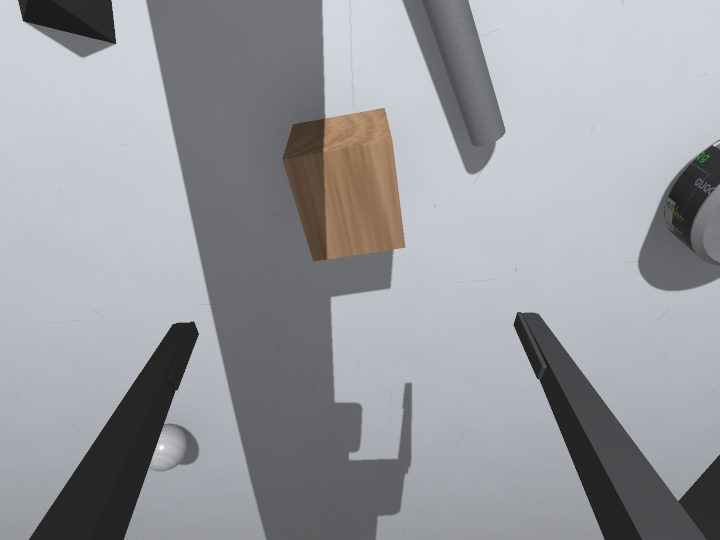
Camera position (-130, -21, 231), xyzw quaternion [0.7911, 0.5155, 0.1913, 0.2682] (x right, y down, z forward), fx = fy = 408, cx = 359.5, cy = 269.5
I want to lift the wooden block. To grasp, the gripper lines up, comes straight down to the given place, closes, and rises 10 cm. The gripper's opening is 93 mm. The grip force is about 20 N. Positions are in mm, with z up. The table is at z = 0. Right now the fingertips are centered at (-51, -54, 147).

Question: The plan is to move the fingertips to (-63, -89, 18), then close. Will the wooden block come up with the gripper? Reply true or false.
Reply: false

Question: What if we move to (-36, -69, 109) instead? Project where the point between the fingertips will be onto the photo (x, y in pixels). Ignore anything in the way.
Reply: (335, 285)
